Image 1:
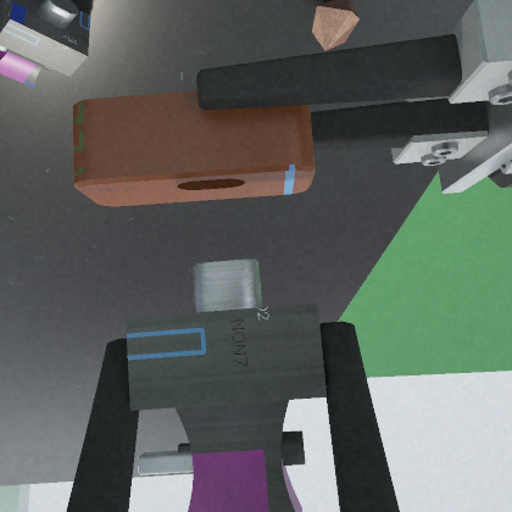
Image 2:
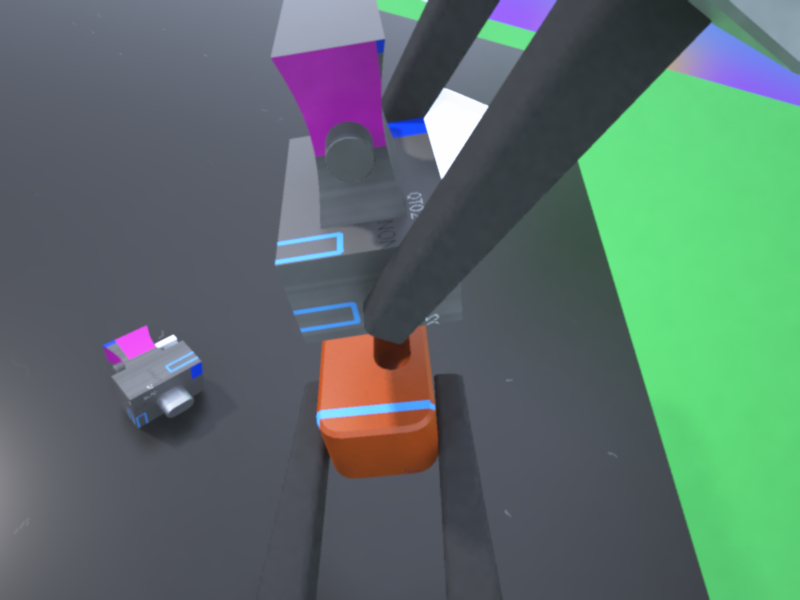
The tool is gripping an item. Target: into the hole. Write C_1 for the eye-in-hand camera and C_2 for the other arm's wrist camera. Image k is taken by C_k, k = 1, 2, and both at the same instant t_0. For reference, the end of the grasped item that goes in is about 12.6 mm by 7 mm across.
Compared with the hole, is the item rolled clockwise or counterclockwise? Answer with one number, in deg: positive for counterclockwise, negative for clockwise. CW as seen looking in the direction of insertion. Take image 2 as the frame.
3

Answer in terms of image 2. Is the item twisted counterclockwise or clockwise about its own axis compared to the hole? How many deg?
counterclockwise, 3 deg

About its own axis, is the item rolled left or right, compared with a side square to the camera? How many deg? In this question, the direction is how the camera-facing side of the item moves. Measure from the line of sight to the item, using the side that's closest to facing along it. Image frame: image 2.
left, 4 deg

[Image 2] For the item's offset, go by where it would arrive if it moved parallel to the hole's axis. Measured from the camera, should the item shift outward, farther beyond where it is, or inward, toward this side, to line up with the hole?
Outward

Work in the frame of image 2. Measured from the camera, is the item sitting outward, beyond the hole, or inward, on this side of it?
Inward

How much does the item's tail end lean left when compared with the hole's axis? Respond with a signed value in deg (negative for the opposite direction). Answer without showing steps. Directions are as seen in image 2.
1

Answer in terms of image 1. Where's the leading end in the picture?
[224, 262]

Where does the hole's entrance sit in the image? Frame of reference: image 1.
[211, 184]

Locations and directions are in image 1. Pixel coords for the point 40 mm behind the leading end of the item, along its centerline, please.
[242, 491]

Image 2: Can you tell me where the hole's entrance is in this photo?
[391, 344]

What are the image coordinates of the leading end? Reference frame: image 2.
[384, 296]

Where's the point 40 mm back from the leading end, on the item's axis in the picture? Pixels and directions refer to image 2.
[337, 62]

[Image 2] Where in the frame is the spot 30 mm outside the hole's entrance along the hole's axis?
[371, 220]

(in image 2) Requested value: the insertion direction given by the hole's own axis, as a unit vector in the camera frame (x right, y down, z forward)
[0.10, 0.71, 0.70]

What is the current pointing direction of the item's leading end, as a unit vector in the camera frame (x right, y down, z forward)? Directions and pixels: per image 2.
[0.12, 0.69, 0.71]

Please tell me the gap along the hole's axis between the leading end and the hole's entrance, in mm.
15 mm

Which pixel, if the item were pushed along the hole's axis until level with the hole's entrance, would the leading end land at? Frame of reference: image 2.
[393, 350]

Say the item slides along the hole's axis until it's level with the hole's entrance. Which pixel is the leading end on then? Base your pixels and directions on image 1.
[220, 183]

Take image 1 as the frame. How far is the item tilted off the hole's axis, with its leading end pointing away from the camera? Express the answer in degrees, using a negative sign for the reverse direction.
-1

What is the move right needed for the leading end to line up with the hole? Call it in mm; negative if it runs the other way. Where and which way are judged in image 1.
-2

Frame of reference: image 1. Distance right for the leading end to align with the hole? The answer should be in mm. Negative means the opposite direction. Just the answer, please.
-2
